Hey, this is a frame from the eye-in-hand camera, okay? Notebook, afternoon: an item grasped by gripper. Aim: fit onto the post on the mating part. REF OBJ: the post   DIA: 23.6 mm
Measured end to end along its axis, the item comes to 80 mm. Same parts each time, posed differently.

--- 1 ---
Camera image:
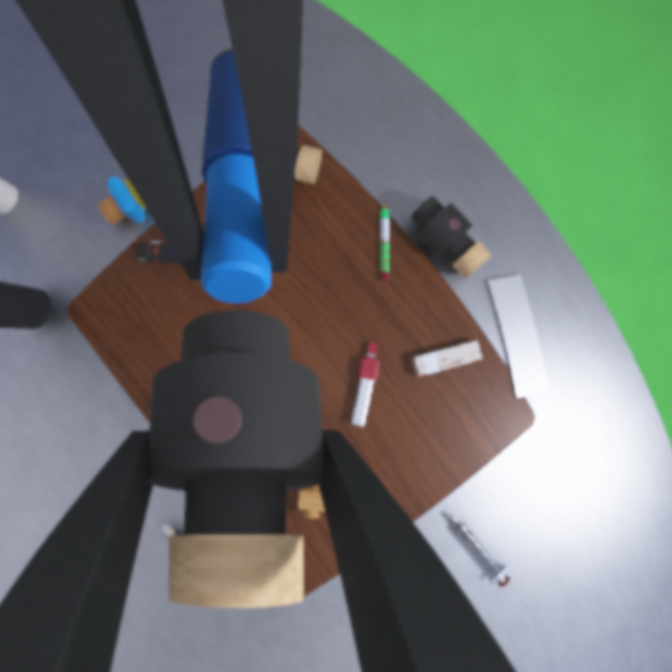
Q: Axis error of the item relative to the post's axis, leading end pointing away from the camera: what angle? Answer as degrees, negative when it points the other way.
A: -2
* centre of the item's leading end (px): [235, 335]
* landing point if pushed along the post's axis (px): [235, 287]

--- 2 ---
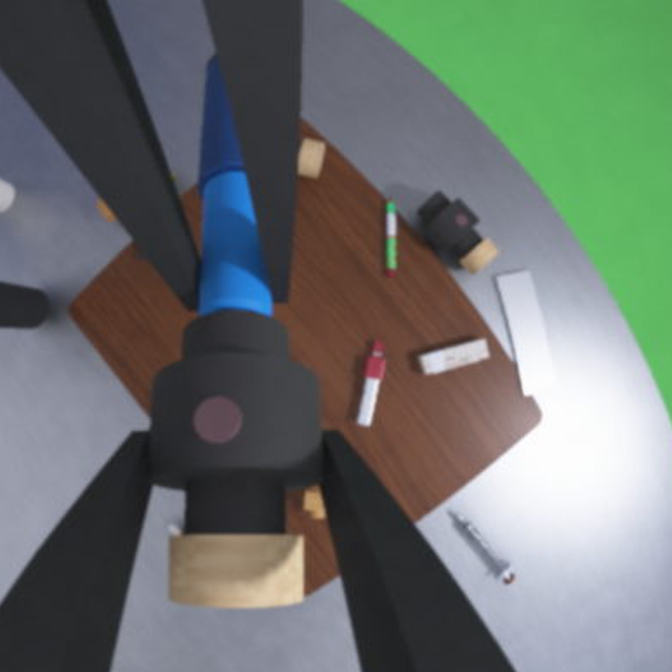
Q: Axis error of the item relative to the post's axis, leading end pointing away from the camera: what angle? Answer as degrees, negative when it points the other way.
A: 0
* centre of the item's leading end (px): [235, 335]
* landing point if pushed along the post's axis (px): [235, 321]

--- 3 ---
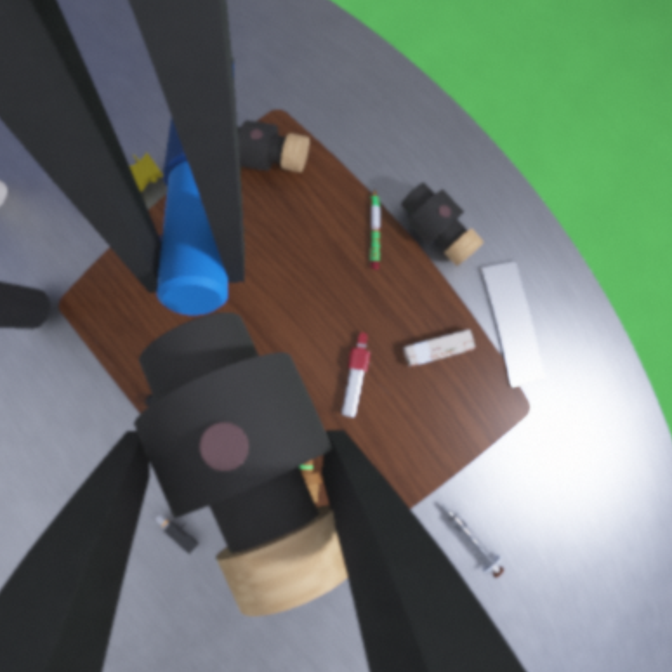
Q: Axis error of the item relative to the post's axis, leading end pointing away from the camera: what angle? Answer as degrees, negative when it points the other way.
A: -7
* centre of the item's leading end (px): [190, 340]
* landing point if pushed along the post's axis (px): [192, 289]

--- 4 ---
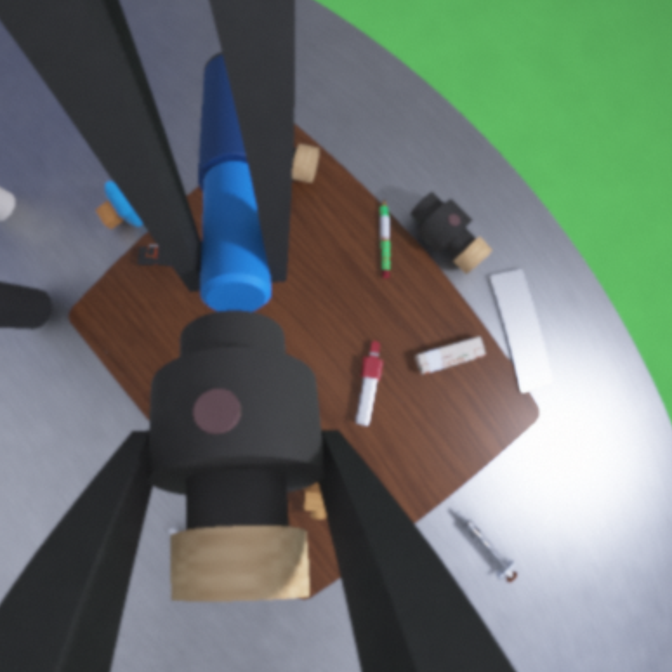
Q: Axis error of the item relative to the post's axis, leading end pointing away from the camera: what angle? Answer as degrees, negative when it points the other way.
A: 3
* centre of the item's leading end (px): [232, 339]
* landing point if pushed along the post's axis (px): [231, 302]

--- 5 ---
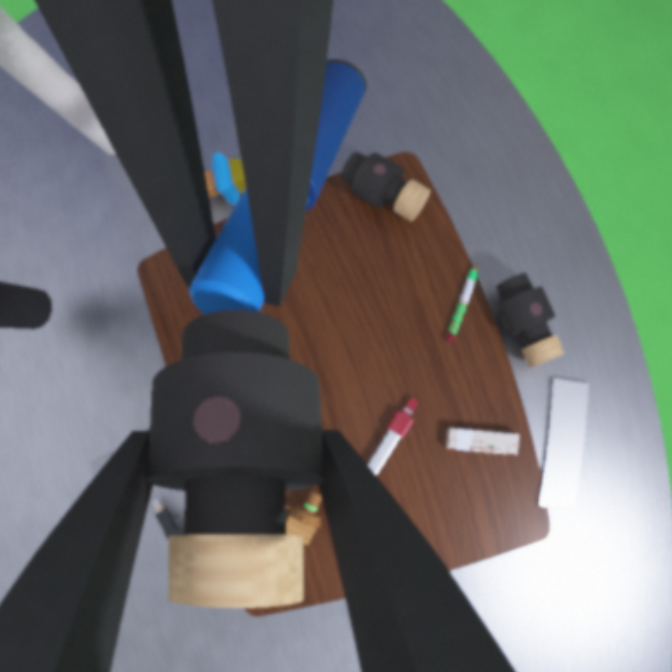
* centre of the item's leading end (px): [235, 335]
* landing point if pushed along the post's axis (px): [243, 318]
